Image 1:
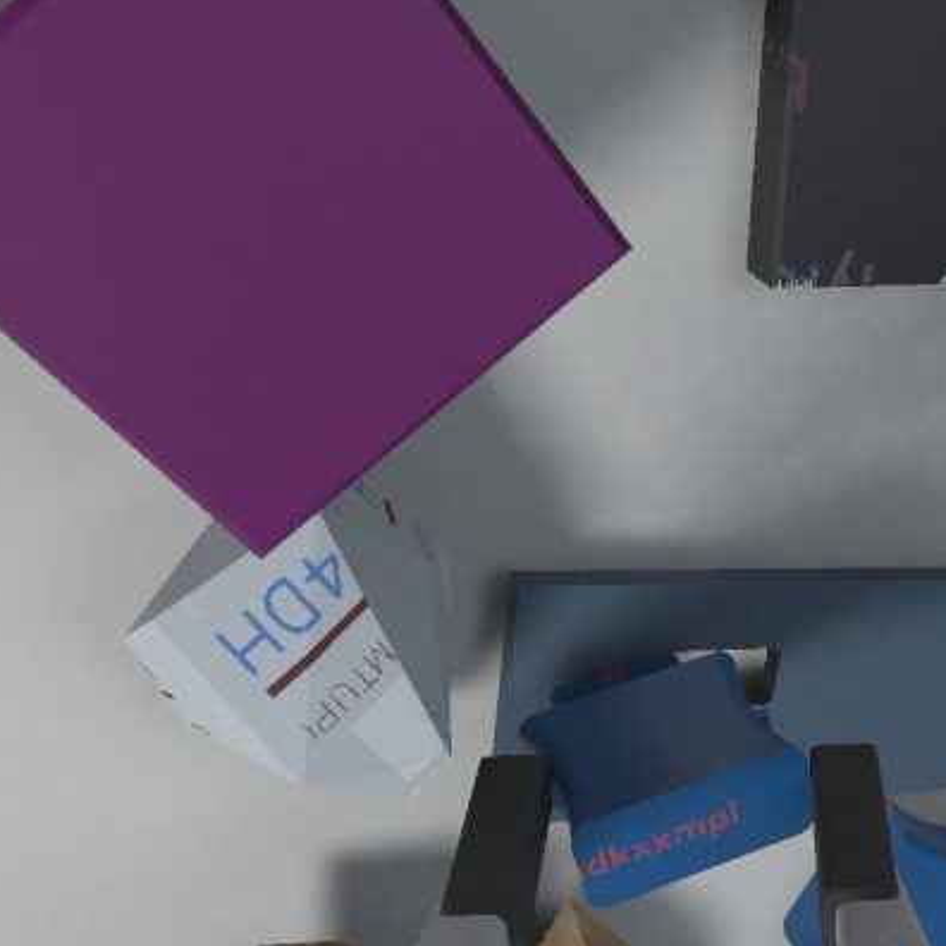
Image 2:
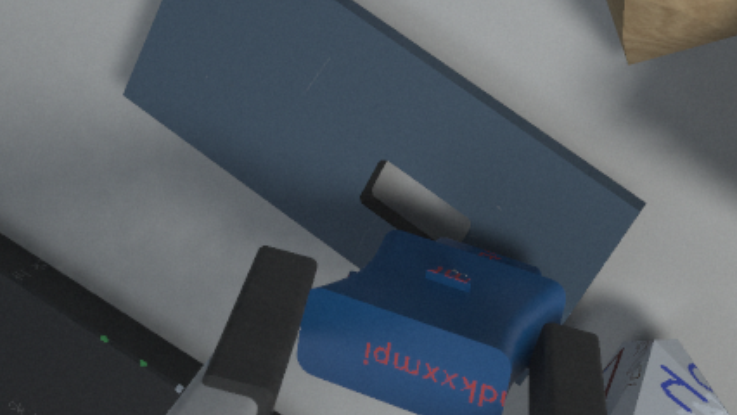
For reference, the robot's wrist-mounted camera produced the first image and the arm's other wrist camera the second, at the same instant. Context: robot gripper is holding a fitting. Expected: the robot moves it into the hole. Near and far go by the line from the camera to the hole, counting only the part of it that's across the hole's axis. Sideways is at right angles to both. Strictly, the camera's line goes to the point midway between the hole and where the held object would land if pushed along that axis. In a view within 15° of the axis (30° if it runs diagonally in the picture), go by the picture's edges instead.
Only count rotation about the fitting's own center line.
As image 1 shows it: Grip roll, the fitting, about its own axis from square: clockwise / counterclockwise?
Counterclockwise
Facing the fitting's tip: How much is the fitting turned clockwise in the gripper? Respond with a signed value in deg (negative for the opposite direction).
7
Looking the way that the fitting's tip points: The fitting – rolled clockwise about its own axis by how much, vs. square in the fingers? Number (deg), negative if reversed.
-7
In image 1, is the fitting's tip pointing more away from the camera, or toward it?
Away
